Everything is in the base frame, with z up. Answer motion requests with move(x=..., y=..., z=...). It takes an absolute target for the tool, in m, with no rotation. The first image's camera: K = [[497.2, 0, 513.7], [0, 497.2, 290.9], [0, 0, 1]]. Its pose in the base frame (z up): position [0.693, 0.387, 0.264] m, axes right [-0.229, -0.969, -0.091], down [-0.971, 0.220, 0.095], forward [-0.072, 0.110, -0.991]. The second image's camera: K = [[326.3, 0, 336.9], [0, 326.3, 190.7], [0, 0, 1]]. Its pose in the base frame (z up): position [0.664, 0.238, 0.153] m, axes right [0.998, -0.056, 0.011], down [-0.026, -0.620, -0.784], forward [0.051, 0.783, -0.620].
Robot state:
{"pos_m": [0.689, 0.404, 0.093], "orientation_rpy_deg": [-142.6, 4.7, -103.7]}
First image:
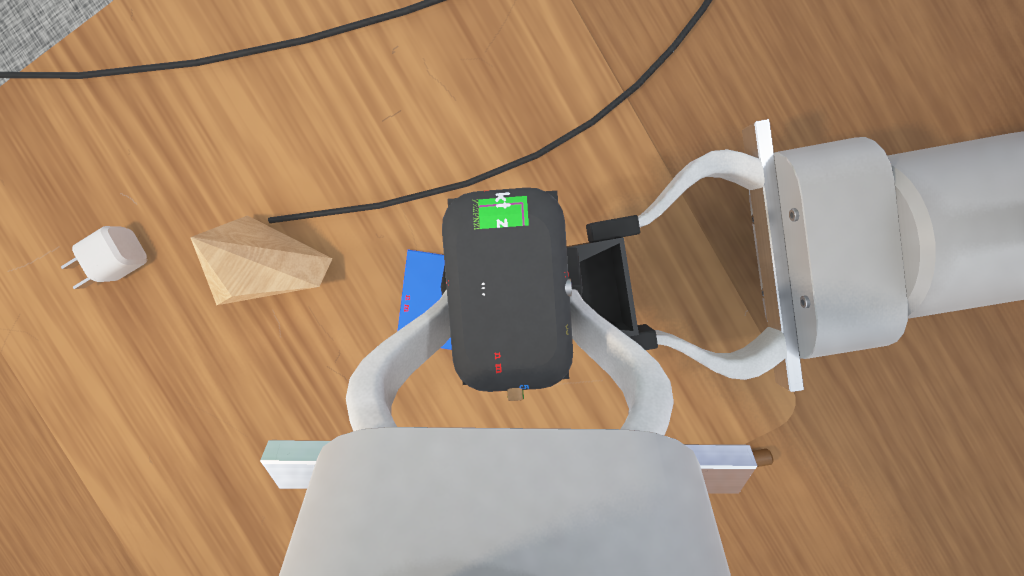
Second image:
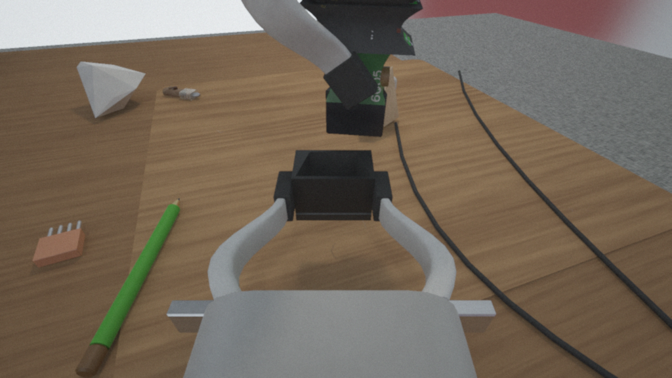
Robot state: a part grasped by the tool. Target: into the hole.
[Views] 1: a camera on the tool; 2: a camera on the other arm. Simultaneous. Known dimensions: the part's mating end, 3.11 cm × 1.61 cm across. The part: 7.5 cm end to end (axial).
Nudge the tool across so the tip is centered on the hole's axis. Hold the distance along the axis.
move(x=0.675, y=0.372, z=0.091)
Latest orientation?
[-142.6, 4.7, -103.7]
